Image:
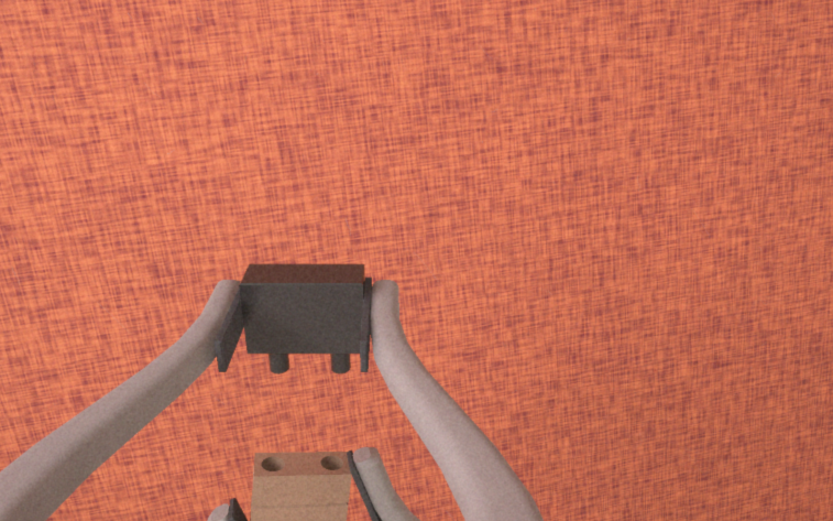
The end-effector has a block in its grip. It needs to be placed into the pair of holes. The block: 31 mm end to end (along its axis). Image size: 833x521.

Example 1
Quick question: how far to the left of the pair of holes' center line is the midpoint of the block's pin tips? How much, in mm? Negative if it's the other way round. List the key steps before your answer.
Leading end at [310, 369], pair of holes at [302, 463]
Gap along the axis ≈ 30.7 mm
Pushed straight in, it lands at [301, 461]
Its miss has a component of 1.6 px left
Scale that way ≈ 3.37 px/mm
Offset = 1.6 / 3.37 = 0.5 mm
Answer: 0.5
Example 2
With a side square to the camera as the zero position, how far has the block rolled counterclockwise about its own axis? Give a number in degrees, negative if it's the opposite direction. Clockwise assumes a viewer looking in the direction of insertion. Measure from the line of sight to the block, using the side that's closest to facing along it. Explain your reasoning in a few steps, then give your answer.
Across its leading end, its midline runs from [270, 369] to [350, 369]
Square to the camera, that would run from [269, 373] to [350, 365]
So it's rolled about 9° clockwise
Answer: -9
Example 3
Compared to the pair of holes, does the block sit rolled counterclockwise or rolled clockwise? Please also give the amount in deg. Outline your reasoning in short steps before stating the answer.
Across its leading end, its midline runs from [270, 369] to [350, 369]
Matched to the pair of holes, that would run from [269, 373] to [350, 364]
So it's rolled about 10° clockwise
Answer: clockwise, 10°
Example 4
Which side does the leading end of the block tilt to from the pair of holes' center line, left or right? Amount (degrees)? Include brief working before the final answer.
Leading end at [310, 369]
30 mm back along its center line: [304, 277]
If it were straight, that would be at [320, 270]
The difference has a component of 14.9 px left
At about 3.75 px/mm, that's 14.9 / 3.75 = 4.0 mm
Its tail end leans asin(4.0 / 30) = 8° that way, so its leading end points right
Answer: right, 8°
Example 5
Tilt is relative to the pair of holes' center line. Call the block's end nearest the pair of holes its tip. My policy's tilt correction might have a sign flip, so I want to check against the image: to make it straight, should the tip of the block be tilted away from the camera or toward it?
The tip should be tilted toward the camera.
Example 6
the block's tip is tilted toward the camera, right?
no
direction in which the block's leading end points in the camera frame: [-0.01, 0.91, 0.42]
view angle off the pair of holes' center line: 53°
